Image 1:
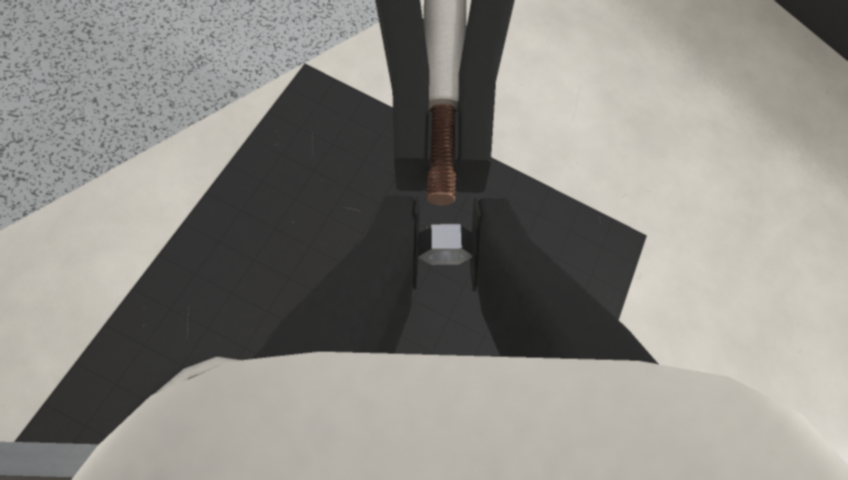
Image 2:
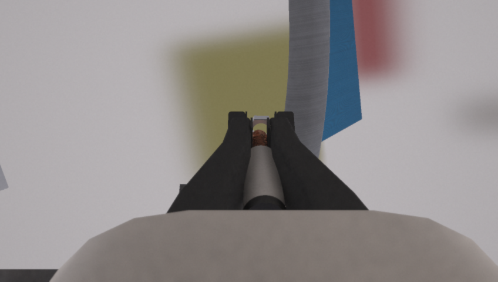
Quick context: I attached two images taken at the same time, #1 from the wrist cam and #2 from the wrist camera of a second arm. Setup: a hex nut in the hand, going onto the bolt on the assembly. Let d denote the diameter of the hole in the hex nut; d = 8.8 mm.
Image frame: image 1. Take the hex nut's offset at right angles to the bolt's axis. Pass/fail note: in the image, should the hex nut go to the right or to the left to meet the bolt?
To the left
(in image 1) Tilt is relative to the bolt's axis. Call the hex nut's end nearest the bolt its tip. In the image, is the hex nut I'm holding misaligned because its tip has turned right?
No
